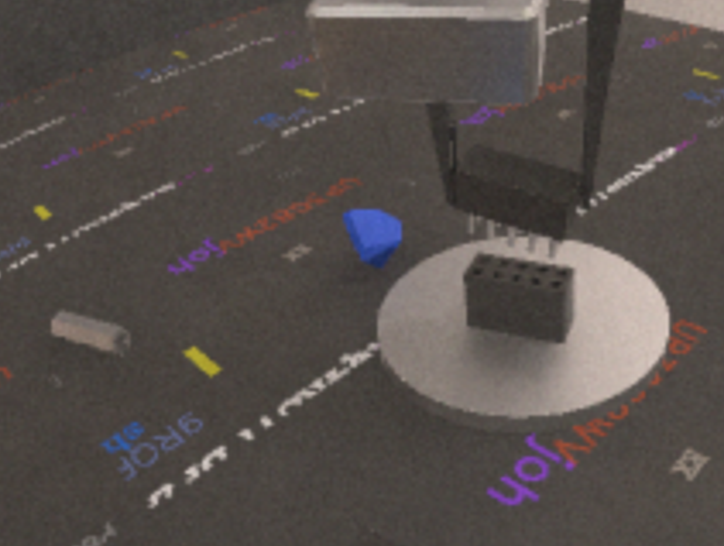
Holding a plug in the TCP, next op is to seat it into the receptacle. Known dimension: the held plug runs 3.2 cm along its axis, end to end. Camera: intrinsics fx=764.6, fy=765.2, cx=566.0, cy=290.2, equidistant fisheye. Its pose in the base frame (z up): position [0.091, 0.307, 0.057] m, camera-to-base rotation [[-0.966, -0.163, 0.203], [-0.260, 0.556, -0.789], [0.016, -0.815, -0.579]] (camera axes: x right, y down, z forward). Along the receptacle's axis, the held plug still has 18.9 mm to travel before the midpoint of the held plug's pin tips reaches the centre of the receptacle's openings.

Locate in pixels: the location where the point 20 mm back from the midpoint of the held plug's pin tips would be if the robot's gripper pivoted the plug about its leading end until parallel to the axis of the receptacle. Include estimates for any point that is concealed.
(513, 189)

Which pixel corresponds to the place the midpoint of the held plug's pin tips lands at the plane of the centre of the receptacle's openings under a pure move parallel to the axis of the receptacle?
(516, 278)

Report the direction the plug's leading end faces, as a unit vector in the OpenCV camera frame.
[-0.11, 0.65, 0.75]

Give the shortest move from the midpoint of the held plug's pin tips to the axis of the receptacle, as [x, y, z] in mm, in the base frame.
[0.3, -5.1, 0.0]

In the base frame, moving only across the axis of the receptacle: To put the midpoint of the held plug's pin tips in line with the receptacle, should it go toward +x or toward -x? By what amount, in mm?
0.3 mm +x

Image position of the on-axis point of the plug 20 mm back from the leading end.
(518, 197)

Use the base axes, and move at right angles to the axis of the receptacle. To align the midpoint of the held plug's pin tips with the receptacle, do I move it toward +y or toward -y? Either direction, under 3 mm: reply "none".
-y

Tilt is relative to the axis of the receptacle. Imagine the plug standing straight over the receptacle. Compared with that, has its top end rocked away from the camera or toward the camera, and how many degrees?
Toward the camera, 13.8 degrees.

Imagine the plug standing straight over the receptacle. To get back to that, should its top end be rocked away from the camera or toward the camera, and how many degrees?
Away from the camera, 13.8 degrees.

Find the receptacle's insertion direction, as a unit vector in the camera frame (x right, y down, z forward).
[-0.02, 0.81, 0.58]

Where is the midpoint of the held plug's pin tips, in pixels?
(514, 236)

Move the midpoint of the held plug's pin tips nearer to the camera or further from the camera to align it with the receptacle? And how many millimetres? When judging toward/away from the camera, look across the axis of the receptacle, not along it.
Can't tell exactly from this view: probably between 1.0 mm further and 11.0 mm further. I'd look again from closer, or from another side.

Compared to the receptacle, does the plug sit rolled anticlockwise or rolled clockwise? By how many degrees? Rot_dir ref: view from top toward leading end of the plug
2.5 degrees clockwise

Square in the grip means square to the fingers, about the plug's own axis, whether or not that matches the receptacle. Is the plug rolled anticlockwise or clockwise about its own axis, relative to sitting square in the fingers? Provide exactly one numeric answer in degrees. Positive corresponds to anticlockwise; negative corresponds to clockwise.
-15.5
